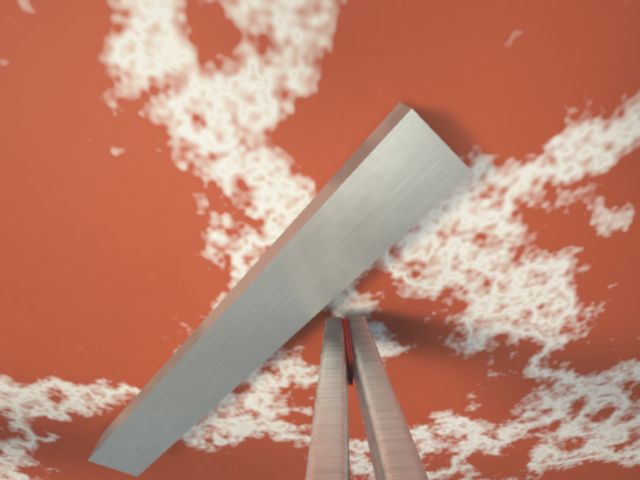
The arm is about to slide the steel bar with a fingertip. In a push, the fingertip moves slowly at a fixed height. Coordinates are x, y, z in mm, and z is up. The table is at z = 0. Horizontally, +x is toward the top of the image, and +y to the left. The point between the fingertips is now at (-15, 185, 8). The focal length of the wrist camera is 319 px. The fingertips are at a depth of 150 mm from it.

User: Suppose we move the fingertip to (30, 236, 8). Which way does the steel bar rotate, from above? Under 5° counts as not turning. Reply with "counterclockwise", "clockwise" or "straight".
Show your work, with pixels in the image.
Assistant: The push goes from (345, 329) to (223, 249).
In the image, it goes mostly left.
The center of mass is at (231, 342).
The push's line passes above the center of mass.
Pushing left, above the center of mass, turns it counterclockwise.
Answer: counterclockwise

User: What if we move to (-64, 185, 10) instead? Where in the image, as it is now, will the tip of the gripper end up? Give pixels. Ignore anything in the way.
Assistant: (342, 400)

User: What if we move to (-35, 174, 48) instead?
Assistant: (380, 442)
